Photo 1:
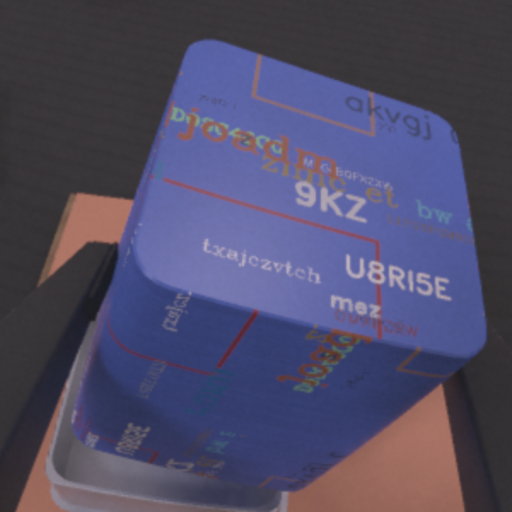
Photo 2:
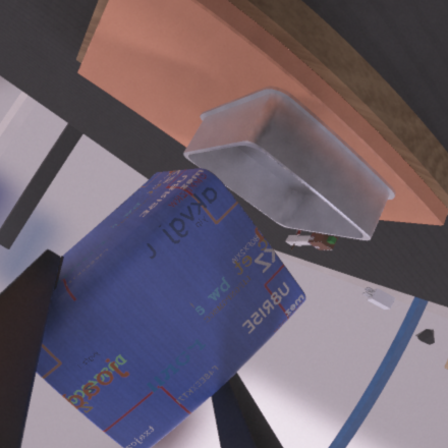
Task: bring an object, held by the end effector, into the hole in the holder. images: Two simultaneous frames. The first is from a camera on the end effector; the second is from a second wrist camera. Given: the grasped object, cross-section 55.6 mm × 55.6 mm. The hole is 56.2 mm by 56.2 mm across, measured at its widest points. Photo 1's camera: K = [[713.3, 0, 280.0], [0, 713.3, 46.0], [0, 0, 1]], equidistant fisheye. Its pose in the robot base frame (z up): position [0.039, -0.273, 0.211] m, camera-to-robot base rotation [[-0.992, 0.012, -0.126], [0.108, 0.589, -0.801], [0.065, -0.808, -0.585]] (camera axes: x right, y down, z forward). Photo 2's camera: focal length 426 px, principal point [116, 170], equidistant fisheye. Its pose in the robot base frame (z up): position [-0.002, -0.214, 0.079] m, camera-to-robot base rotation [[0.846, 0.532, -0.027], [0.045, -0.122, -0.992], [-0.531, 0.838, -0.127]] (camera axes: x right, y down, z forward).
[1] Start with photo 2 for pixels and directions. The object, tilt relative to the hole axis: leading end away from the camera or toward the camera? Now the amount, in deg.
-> away, 8°
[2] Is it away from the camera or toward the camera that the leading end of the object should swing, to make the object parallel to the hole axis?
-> toward
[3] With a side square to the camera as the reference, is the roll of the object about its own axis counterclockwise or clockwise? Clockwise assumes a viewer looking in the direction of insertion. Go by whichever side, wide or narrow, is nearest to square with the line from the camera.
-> clockwise
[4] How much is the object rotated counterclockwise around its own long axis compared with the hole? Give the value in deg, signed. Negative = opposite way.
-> 0
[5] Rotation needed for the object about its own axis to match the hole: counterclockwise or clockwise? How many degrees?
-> 0°
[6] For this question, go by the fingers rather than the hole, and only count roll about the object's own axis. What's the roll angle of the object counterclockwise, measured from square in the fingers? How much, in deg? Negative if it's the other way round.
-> 0
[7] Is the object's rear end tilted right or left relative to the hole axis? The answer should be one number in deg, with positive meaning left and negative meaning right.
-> +15
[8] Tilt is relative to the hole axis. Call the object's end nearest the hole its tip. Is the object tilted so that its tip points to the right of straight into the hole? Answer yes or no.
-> yes
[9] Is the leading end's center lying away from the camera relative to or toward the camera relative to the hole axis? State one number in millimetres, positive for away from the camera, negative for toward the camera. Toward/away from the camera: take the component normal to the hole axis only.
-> -4.0
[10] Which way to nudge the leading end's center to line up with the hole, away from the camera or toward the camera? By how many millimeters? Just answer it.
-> away, 4.0 mm
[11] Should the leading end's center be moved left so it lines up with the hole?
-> no
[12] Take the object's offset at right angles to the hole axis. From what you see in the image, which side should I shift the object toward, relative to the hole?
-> The right
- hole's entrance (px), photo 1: [176, 398]
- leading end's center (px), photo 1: [208, 366]
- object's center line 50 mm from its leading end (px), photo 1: [282, 253]
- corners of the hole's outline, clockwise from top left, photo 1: [94, 297], [291, 321], [277, 510], [46, 476]
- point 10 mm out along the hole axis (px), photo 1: [174, 381]
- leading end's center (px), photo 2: [225, 231]
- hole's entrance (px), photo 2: [270, 194]
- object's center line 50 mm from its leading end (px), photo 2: [117, 332]
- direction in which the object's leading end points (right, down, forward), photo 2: [0.74, -0.65, 0.17]
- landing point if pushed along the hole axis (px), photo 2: [253, 181]
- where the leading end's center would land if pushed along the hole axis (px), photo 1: [209, 402]
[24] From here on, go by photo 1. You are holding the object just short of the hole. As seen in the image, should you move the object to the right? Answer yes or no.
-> No
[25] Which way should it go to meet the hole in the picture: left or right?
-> Left
